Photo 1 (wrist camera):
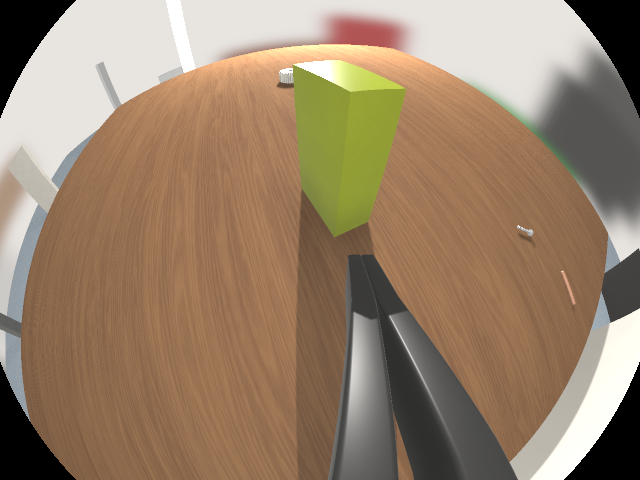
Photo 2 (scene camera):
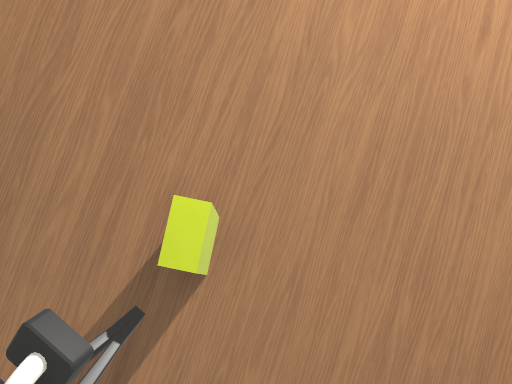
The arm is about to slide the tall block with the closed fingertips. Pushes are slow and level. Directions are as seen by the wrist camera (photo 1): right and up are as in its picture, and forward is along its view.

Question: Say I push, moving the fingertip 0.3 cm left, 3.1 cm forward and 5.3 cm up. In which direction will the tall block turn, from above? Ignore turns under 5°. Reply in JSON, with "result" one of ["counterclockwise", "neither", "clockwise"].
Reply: {"result": "neither"}
